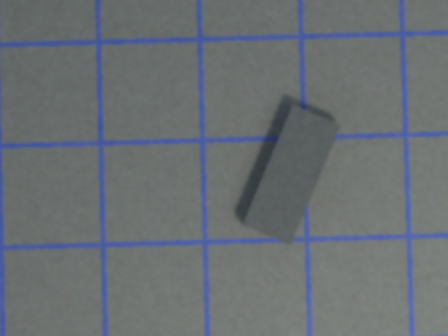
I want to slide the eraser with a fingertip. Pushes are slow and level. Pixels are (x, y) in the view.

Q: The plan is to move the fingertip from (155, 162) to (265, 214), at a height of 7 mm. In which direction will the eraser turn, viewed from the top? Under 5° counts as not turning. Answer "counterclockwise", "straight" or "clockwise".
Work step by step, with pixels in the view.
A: In the view, it goes mostly right.
The center of mass is at (291, 175).
The push's line passes below the center of mass.
Pushing right, below the center of mass, turns it counterclockwise.
Answer: counterclockwise
